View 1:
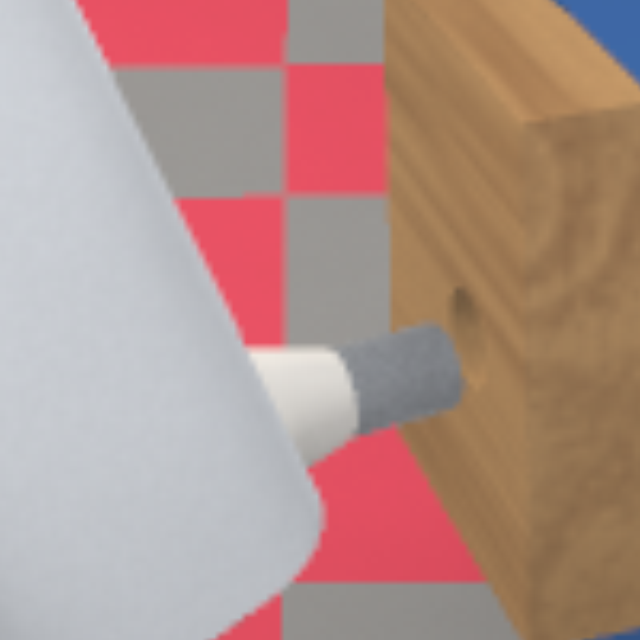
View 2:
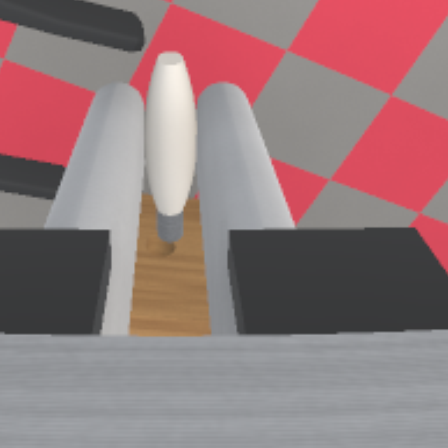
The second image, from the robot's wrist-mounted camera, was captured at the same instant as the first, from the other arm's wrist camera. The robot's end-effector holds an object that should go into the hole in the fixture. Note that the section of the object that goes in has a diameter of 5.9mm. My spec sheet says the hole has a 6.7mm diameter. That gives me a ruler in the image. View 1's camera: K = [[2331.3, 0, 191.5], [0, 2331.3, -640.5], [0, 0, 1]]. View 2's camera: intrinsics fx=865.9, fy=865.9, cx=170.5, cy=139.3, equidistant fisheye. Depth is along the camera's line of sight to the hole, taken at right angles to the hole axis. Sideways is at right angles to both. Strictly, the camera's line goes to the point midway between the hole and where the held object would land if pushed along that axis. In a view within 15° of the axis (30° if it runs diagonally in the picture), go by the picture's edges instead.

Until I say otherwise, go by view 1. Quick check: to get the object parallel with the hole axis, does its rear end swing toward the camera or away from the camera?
Away
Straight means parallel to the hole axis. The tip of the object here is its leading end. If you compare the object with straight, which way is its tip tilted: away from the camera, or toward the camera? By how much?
Away from the camera, 6 degrees
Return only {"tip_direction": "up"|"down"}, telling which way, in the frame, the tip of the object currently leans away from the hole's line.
{"tip_direction": "up"}
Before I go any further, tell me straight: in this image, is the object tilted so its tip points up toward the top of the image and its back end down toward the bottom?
Yes
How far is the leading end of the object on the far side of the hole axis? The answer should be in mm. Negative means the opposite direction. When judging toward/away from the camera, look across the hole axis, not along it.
+4
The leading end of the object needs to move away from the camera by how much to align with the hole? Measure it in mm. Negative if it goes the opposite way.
-4
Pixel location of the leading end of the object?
[444, 364]
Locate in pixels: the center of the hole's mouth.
[468, 337]
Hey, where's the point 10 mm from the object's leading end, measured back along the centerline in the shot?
[317, 400]
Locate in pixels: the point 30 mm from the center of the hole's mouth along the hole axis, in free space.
[52, 418]
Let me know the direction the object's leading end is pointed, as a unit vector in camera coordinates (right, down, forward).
[0.93, -0.10, 0.37]
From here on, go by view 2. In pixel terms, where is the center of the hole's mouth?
[160, 245]
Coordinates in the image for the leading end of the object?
[170, 233]
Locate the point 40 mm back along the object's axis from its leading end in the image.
[170, 87]
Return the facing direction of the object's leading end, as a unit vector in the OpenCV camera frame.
[0.00, 0.79, 0.61]
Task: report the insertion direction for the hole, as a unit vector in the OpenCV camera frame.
[-0.12, 0.78, 0.61]
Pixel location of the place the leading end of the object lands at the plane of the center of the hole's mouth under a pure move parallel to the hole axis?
[169, 237]
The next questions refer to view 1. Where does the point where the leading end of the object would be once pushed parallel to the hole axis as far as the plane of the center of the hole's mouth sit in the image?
[458, 361]
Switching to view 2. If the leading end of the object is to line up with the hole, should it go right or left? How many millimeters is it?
Left, 2 mm
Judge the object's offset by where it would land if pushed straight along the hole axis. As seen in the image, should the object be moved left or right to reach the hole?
Left
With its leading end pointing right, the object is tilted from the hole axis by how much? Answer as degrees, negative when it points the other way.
+7
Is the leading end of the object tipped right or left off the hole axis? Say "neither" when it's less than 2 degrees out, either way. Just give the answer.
Right
